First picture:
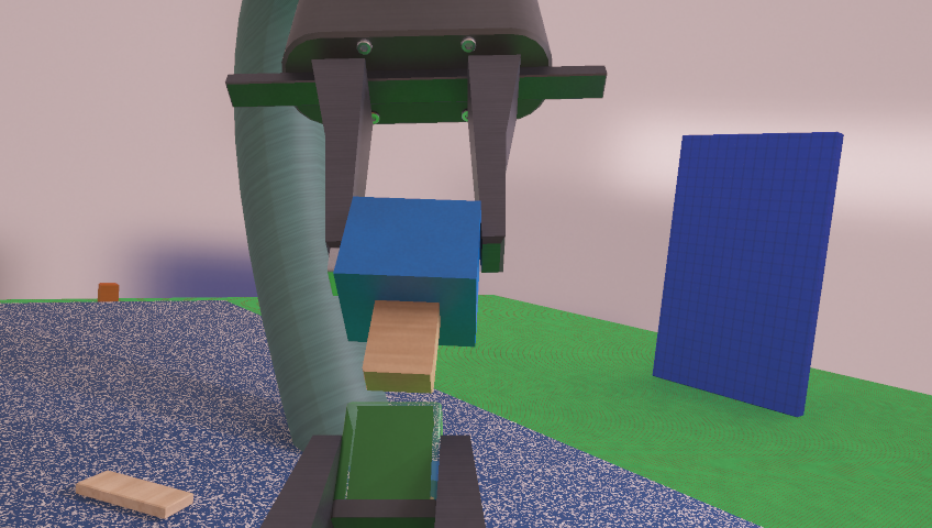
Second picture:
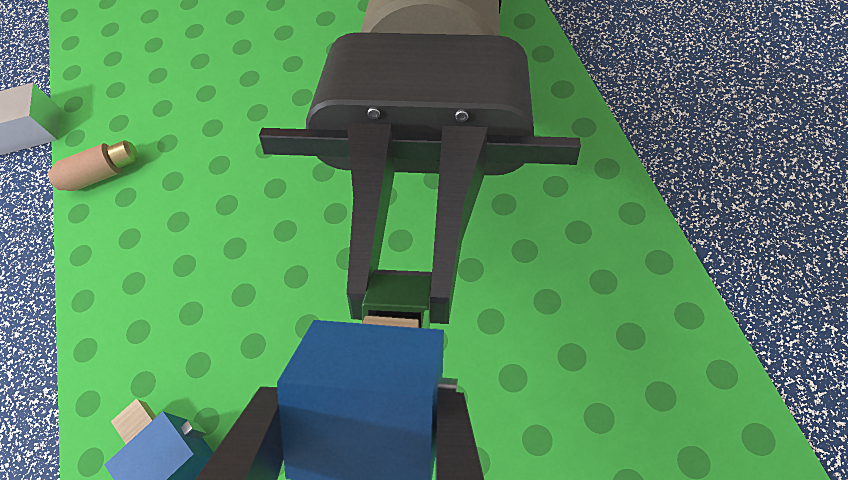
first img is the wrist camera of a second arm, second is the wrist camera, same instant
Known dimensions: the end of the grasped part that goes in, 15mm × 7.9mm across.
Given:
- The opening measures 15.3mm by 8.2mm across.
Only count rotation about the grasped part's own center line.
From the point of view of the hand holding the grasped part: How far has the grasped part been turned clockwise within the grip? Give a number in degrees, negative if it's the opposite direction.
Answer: 0
